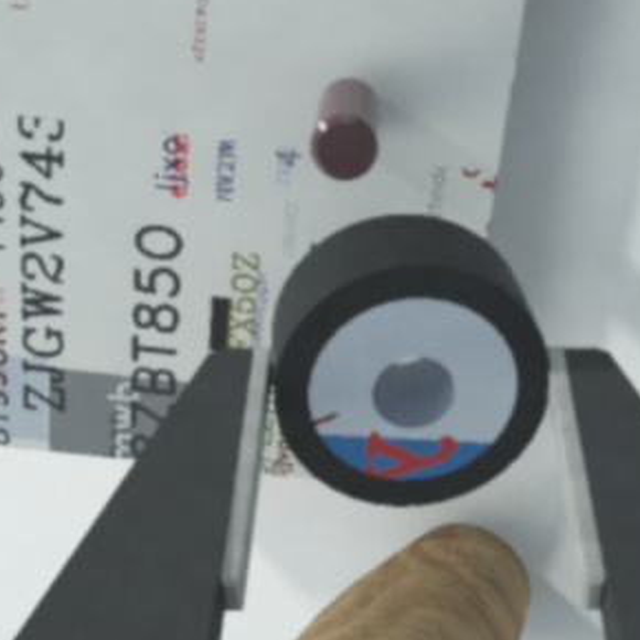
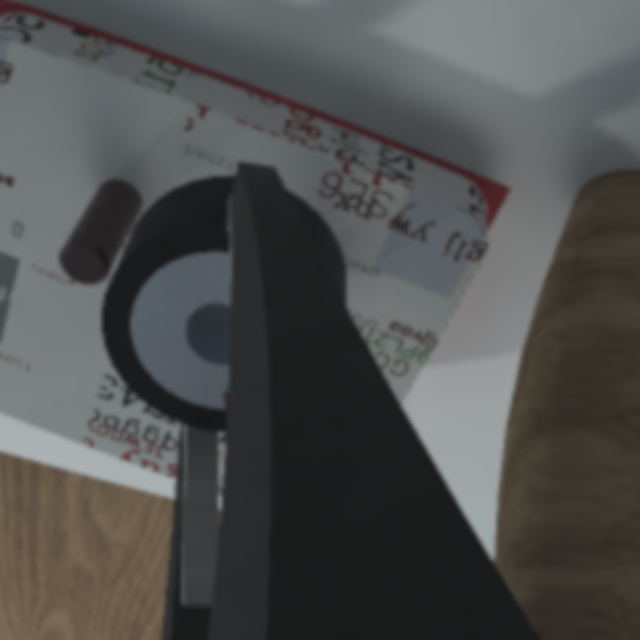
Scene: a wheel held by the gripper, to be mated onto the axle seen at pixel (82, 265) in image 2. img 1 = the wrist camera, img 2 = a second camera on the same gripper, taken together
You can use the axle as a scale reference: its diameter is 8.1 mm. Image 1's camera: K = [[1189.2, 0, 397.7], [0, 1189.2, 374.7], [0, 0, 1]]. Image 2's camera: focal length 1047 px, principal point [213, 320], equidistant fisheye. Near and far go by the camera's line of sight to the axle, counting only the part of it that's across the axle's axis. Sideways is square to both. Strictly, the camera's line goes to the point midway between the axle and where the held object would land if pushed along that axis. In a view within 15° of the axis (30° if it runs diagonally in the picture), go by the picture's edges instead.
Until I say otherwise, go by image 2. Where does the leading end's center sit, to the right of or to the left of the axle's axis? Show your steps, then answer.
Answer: Leading end at [234, 276], axle at [82, 265]
Gap along the axis ≈ 1.9 mm
Pushed straight on, it lands at [237, 269]
Its miss has a component of 142.6 px right
Scale that way ≈ 6.86 px/mm
Offset = 142.6 / 6.86 = 20.8 mm
Final answer: right
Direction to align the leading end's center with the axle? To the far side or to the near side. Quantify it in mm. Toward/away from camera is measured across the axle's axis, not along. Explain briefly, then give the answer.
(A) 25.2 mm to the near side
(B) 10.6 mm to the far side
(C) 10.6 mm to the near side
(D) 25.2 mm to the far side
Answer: Image 2: leading end at [234, 276], axle at [82, 265]
Image 1: leading end at [399, 330], axle at [343, 149]
Let g be the gap along the axis, d the offset away from image 2's camera, and s the offset to the right in image 2
s ≈ 20.8 mm
In image 2 it looks -9.0 mm out along the axis: 0.62 g + 0.78 d - 0.08 s = -9.0
In image 1 it looks 9.8 mm across the axis (right is positive): -1.0 d - 0.04 s = 9.8
Solving: g = 1.5 mm, d = -10.6 mm
Final answer: B
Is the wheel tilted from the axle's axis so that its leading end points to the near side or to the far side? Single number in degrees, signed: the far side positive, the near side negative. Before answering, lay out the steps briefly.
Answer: If it were straight, the wheel would be seen about 35° from end-on
It's seen about 29° from end-on
Its tail end leans 35 - 29 = 6° to the near side, so its leading end points to the far side
Final answer: 6
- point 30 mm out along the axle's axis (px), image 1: [332, 237]
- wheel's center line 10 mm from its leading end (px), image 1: [408, 369]
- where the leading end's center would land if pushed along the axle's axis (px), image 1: [399, 323]
